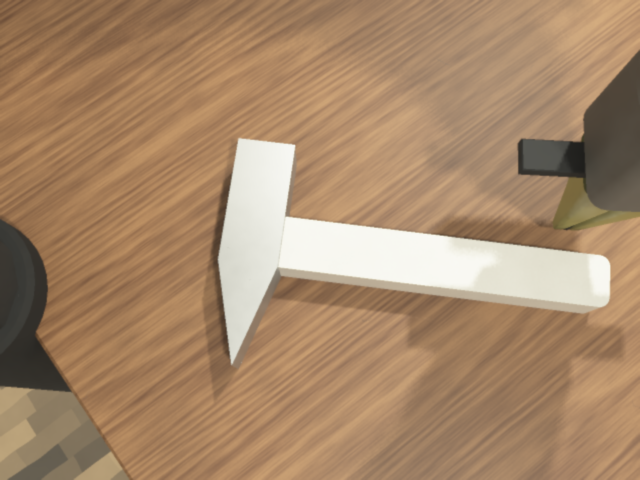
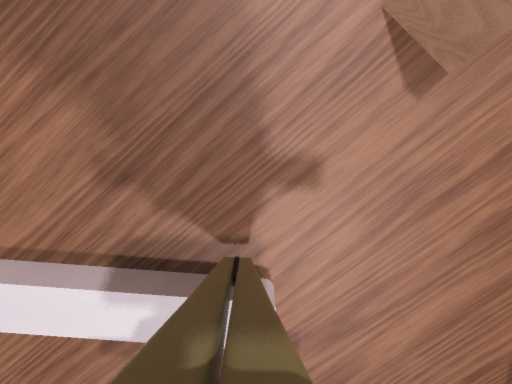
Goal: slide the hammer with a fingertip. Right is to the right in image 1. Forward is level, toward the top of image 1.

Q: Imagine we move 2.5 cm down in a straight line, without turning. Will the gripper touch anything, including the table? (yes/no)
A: yes
